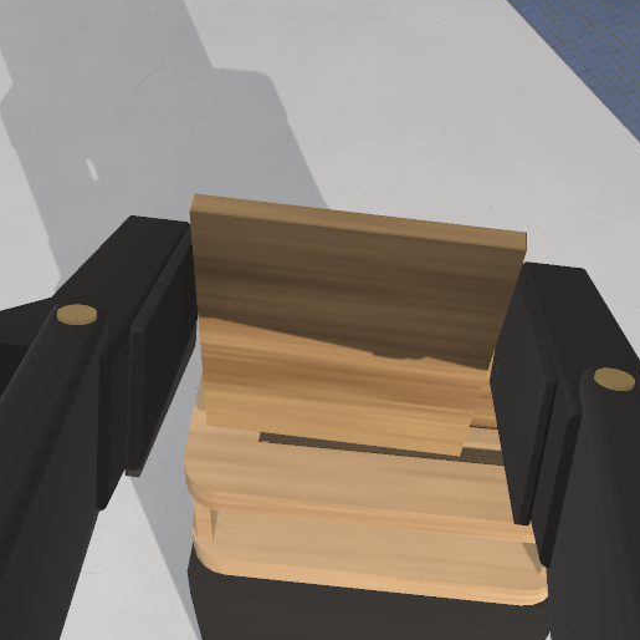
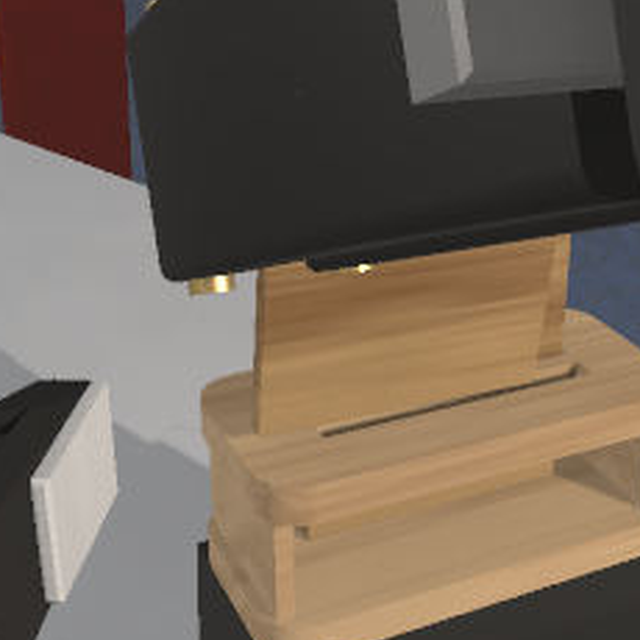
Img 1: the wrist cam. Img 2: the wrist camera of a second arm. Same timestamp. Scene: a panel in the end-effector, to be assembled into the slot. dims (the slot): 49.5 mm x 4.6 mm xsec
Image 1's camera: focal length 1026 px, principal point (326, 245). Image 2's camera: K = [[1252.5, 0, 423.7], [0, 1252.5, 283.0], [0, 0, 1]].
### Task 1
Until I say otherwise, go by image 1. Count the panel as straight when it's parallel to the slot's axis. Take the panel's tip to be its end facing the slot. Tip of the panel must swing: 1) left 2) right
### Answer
2

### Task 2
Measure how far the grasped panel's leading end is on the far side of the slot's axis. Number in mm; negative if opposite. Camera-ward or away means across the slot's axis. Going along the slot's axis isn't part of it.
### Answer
0.5

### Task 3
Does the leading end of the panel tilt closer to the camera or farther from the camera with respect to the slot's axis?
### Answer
Farther

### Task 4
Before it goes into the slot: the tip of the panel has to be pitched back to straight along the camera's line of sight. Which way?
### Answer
Toward the lens

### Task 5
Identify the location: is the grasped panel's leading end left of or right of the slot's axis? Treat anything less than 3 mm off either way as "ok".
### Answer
Left

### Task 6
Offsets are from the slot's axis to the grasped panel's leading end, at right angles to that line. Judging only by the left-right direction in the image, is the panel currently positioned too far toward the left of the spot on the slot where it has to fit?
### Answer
Yes

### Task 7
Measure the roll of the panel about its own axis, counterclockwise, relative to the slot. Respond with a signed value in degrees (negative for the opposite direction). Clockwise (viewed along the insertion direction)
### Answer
0
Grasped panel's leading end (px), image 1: (333, 433)
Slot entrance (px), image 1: (389, 444)
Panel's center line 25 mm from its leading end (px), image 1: (342, 362)
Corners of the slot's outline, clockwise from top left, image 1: (261, 421), (519, 446), (519, 467), (258, 441)
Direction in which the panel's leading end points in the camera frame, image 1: [-0.05, 0.63, 0.78]
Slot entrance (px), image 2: (458, 397)
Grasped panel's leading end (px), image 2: (398, 403)
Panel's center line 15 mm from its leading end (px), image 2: (407, 322)
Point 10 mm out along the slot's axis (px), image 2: (460, 342)
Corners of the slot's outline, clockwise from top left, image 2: (312, 423), (577, 361), (593, 372), (324, 437)
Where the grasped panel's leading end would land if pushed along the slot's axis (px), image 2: (398, 409)
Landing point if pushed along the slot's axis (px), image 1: (333, 436)

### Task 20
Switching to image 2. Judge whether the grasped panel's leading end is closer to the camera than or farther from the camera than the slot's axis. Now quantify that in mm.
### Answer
4.6 mm closer
